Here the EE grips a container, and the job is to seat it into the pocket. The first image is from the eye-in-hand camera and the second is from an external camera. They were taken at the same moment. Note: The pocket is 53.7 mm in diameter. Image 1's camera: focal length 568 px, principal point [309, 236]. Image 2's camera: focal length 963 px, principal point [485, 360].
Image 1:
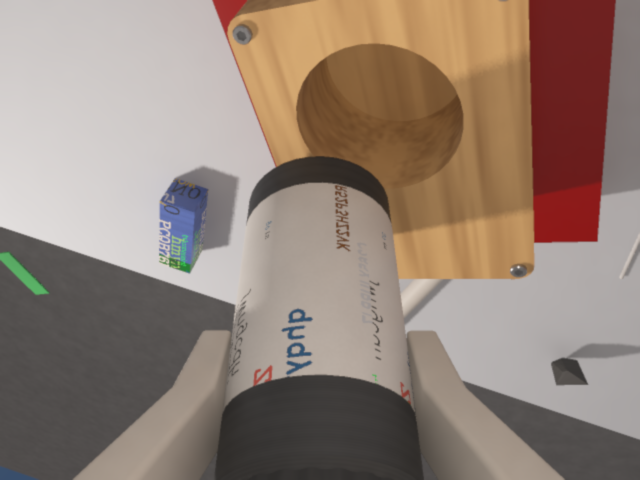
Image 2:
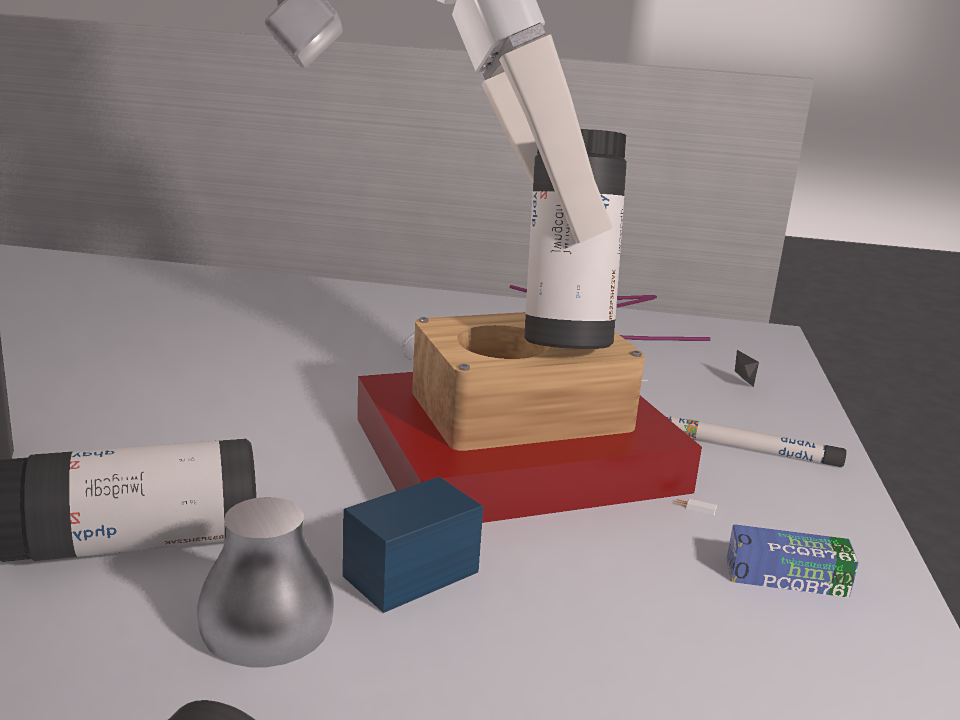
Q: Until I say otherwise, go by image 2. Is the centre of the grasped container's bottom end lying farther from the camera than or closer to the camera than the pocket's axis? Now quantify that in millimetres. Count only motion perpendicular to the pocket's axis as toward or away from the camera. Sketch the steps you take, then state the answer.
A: Image 2: leading end at [568, 343], pocket at [503, 341]
Image 1: leading end at [318, 208], pocket at [377, 123]
Let g be the gap along the axis, d the offset away from image 2's camera, and s the offset to the right in image 2
s ≈ 36.8 mm
In image 2 it looks 1.8 mm out along the axis: 0.94 g + 0.35 d - 0.01 s = 1.8
In image 1 it looks -11.2 mm across the axis (right is positive): 1.0 d + 0.01 s = -11.2
Solving: g = 6.6 mm, d = -11.6 mm
Answer: closer, 11.6 mm
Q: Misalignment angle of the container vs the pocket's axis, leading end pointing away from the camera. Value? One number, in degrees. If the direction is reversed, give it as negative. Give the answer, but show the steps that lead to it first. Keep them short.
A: If it were straight, the container would be seen about 69° from end-on
It's seen about 83° from end-on
Its rear end leans 83 - 69 = 14° farther from the camera, so its leading end points closer to the camera
Answer: -14
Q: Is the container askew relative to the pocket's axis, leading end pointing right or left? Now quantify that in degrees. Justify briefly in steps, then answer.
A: Leading end at [568, 343]
50 mm back along its center line: [574, 253]
If it were straight, that would be at [577, 257]
The difference has a component of 2.8 px left
At about 1.84 px/mm, that's 2.8 / 1.84 = 1.5 mm
Its rear end leans asin(1.5 / 50) = 2° that way, so its leading end points right
Answer: right, 2°
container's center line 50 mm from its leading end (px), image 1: [318, 322]
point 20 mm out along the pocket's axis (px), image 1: [365, 160]
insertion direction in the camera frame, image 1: [0.25, -0.69, 0.68]
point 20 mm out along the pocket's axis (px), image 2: [506, 308]
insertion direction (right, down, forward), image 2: [-0.07, 0.93, 0.37]
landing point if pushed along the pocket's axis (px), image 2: [567, 354]
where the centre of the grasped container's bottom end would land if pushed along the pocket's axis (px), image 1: [323, 196]
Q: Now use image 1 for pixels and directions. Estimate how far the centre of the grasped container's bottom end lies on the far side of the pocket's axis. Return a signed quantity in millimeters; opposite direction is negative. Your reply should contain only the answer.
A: 37.4
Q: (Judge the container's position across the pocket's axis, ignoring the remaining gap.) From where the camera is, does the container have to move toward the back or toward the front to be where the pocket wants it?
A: front
